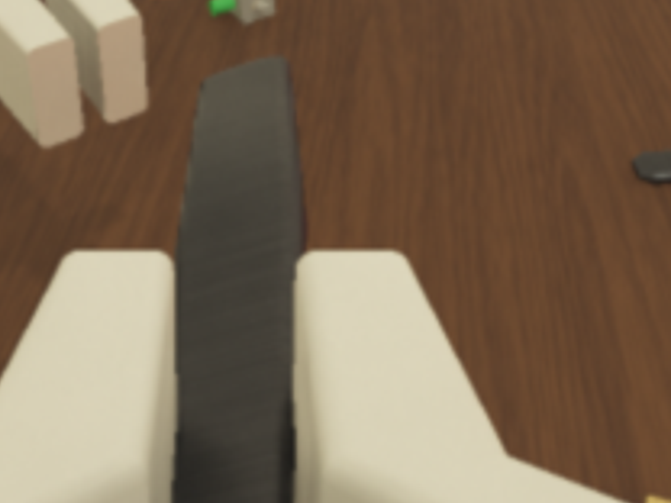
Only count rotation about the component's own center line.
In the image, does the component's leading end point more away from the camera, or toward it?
away
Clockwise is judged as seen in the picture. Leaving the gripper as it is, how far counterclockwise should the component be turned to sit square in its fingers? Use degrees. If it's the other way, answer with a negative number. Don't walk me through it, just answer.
-19
